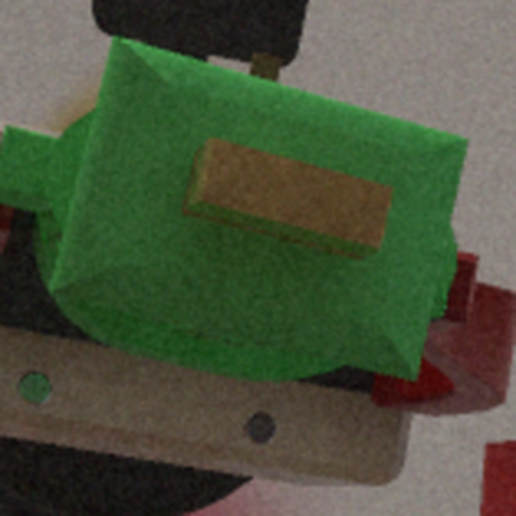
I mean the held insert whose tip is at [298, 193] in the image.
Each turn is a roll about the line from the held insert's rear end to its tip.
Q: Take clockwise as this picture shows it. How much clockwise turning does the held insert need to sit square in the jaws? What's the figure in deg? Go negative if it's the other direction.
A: -3

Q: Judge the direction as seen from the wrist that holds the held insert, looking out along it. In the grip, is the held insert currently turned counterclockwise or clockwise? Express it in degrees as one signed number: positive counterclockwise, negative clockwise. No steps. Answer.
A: 3
